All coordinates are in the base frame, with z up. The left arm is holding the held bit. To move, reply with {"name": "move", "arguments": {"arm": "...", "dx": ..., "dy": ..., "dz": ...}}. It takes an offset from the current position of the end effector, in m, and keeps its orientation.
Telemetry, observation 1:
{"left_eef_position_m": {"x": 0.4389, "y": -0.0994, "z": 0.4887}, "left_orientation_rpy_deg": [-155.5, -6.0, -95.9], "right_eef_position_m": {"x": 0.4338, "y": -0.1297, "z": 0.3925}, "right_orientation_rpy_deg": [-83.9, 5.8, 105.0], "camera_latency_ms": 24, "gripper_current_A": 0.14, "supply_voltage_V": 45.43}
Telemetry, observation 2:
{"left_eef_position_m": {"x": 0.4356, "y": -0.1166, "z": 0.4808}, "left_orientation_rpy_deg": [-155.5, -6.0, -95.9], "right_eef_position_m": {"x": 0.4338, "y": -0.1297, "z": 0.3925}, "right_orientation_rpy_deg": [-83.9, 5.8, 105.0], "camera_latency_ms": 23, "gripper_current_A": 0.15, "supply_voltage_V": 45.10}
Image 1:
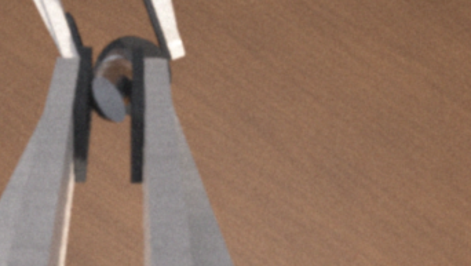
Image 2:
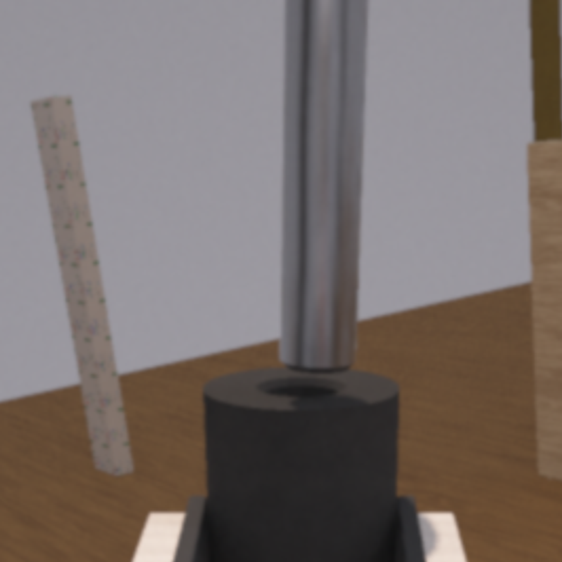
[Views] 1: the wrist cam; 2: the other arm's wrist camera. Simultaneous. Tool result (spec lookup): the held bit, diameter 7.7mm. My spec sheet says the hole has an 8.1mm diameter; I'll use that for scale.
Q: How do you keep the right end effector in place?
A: {"name": "move", "arguments": {"arm": "right", "dx": 0.0000, "dy": 0.0000, "dz": 0.0000}}
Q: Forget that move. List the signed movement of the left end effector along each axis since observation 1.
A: {"x": -0.0033, "y": -0.0172, "z": -0.0079}
